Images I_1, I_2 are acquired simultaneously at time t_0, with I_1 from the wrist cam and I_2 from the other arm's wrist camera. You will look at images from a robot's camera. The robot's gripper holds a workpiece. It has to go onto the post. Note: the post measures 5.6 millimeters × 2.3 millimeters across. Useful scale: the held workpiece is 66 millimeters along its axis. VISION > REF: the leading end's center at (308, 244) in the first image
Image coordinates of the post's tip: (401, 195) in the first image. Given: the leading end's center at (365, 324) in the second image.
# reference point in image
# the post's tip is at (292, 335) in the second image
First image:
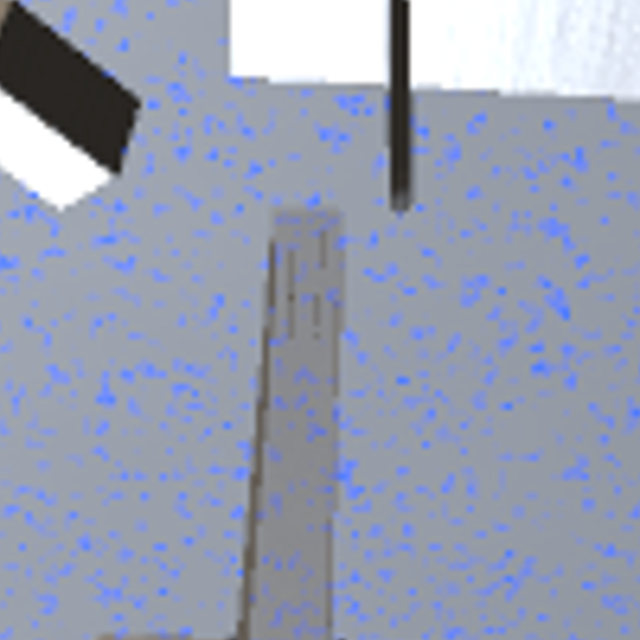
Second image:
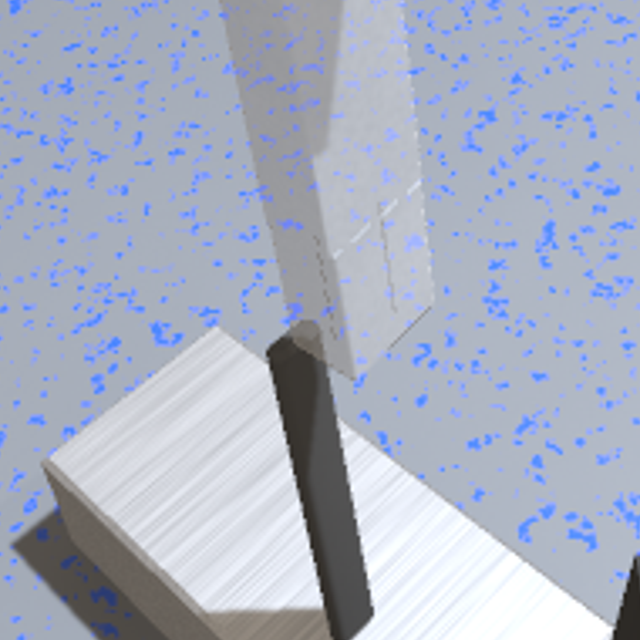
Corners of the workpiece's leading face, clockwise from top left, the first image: (272, 204), (342, 205), (342, 282), (275, 282)
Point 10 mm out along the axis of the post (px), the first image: (403, 258)
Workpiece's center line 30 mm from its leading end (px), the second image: (317, 27)
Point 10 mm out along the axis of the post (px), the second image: (275, 256)
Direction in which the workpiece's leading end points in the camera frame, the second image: [0.11, 0.80, 0.59]
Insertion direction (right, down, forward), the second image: [0.11, 0.80, 0.59]
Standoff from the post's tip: 7.6 mm
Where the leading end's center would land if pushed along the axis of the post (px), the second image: (374, 385)
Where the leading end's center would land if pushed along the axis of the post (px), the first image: (310, 197)

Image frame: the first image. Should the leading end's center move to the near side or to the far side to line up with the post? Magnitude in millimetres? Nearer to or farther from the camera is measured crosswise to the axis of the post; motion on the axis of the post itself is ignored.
Near side, 0.4 mm

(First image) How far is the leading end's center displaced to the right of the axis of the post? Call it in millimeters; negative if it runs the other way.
-9.5

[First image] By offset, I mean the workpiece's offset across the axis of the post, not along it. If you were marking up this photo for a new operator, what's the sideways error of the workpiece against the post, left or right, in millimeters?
Left, 9.5 mm

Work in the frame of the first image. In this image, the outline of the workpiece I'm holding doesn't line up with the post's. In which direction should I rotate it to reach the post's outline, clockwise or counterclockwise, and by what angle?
Clockwise, 3°.

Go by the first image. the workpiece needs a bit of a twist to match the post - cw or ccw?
cw
